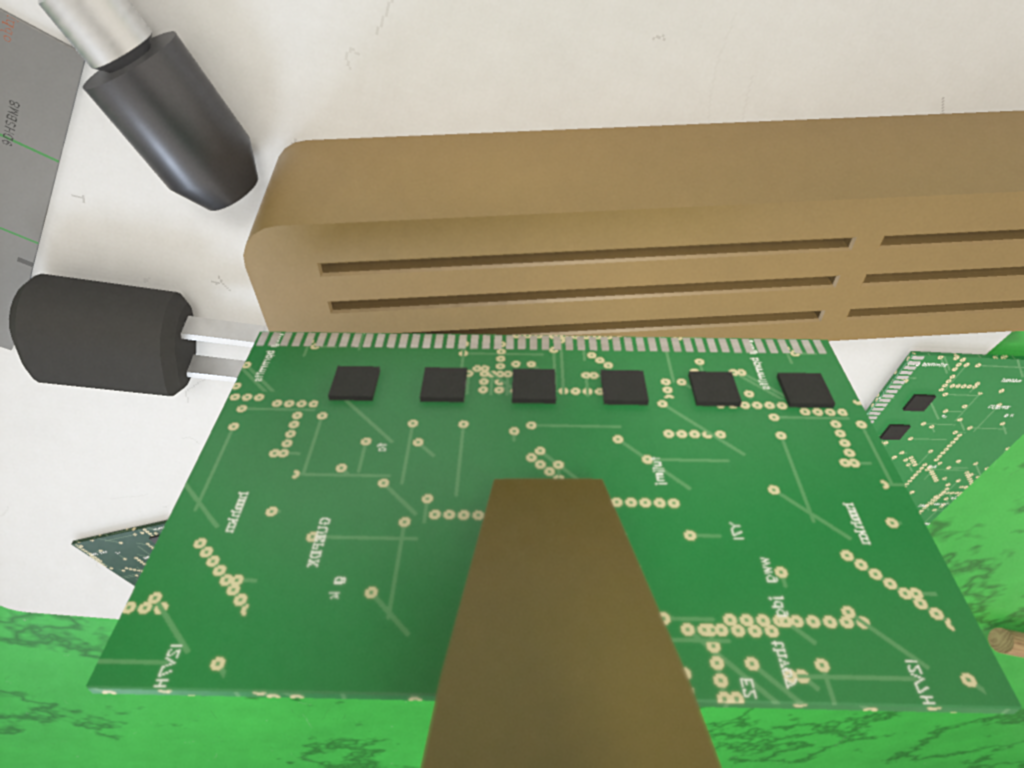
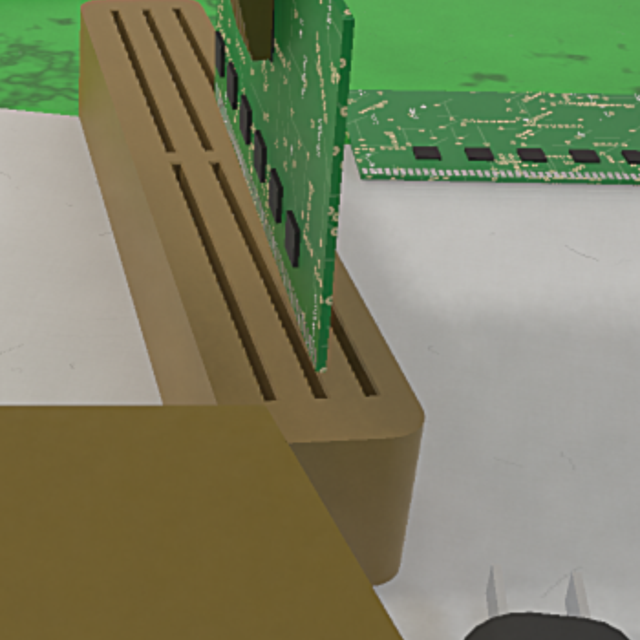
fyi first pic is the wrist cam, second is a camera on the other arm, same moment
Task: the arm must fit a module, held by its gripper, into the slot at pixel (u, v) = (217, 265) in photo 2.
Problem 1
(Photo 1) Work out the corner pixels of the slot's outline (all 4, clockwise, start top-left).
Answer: (331, 264), (842, 239), (838, 249), (334, 274)
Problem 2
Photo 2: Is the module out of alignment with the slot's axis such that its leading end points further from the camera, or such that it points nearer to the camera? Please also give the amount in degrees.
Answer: further, 6°
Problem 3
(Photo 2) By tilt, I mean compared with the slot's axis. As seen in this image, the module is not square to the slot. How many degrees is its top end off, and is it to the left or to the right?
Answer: 2 degrees, to the left
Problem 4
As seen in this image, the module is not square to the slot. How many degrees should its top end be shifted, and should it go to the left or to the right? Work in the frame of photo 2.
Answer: 2 degrees, to the right
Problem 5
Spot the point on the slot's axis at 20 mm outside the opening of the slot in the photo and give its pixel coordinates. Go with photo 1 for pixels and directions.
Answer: (608, 329)
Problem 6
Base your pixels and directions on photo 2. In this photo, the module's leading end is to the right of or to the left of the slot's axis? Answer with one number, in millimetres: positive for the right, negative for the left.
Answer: +7.7
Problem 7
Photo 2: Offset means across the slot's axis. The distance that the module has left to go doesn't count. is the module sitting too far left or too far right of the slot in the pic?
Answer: too far right
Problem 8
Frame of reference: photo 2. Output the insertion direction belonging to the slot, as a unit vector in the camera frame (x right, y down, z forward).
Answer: [0.00, 0.84, 0.55]
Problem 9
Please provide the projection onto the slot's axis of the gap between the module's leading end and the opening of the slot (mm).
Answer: 15.4 mm
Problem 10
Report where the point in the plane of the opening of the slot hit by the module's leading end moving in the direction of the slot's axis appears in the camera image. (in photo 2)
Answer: (256, 289)
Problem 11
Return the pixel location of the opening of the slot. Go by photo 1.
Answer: (590, 256)
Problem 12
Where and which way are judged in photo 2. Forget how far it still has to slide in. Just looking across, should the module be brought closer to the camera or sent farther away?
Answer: farther away
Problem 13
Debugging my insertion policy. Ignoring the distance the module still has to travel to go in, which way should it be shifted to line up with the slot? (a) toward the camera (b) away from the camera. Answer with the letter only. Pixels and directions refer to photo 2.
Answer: b
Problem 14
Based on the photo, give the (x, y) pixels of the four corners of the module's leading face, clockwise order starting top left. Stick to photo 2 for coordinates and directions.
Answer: (216, 102), (224, 101), (322, 363), (312, 364)
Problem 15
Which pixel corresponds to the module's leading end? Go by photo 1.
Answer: (541, 338)
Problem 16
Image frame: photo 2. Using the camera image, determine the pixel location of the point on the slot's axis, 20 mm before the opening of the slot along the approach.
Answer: (224, 171)
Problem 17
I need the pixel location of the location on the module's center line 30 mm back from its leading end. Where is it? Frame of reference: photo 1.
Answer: (544, 473)
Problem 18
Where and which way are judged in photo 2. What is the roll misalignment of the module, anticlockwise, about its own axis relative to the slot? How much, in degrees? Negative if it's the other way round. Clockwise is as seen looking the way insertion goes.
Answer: -1
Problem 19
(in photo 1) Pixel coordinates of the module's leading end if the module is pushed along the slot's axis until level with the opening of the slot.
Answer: (533, 283)
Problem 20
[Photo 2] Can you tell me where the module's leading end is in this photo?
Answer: (262, 216)
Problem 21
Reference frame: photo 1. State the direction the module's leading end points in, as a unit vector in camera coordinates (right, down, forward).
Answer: [0.02, -0.68, 0.74]
